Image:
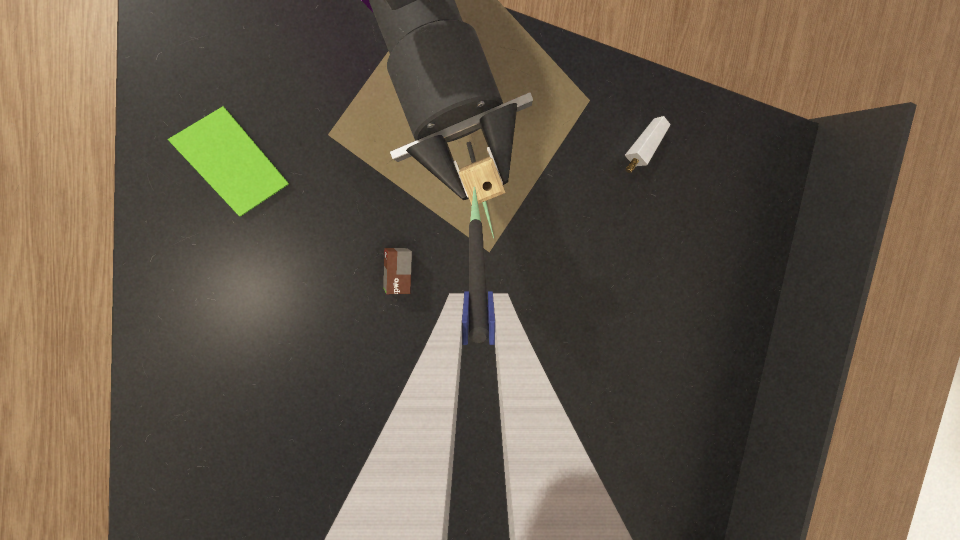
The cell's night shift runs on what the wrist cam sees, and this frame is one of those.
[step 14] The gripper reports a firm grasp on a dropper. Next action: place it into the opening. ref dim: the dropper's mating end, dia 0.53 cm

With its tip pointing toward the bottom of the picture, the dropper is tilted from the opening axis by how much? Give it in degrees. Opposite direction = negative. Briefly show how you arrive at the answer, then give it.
Tip at (474, 187)
50 mm back along its center line: (475, 223)
If it were straight, that would be at (476, 198)
The difference has a component of 24.8 px toward the bottom of the picture
At about 2.14 px/mm, that's 24.8 / 2.14 = 11.6 mm
Its tail end leans asin(11.6 / 50) = 13° that way, so its tip points toward the top of the picture
So: -13
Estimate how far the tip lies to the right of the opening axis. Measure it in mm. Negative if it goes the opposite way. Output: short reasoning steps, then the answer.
Tip at (474, 187), opening at (487, 186)
Gap along the axis ≈ 12.0 mm
Pushed straight in, it lands at (474, 185)
Its miss has a component of 13.1 px left
Scale that way ≈ 1.61 px/mm
Offset = 13.1 / 1.61 = 8.1 mm
So: -8.1
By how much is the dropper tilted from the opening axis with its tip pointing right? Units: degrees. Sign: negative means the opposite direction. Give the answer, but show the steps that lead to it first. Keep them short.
Tip at (474, 187)
50 mm back along its center line: (475, 223)
If it were straight, that would be at (476, 198)
The difference has a component of 0.4 px left
At about 2.15 px/mm, that's 0.4 / 2.15 = 0.2 mm
Its tail end leans asin(0.2 / 50) = 0° that way
So: 0
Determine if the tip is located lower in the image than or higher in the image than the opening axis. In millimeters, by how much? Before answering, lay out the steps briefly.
Tip at (474, 187), opening at (487, 186)
Gap along the axis ≈ 12.0 mm
Pushed straight in, it lands at (474, 185)
Its miss has a component of 1.0 px toward the top of the picture
Scale that way ≈ 1.63 px/mm
Offset = 1.0 / 1.63 = 0.6 mm
So: 0.6 mm higher
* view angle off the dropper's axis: 19°
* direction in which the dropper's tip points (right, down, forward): [-0.02, -0.51, 0.86]
